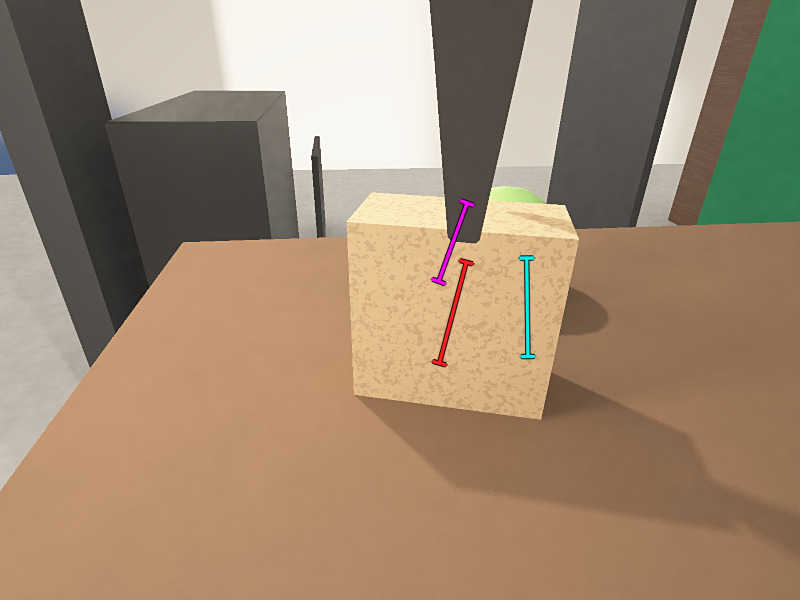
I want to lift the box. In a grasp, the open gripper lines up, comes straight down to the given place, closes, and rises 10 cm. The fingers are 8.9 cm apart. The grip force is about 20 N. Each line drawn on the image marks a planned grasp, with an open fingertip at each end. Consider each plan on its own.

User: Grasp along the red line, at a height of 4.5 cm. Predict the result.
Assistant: It's held firmly, and lifts cleanly.

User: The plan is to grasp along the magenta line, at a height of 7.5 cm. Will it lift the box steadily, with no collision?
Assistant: Yes.
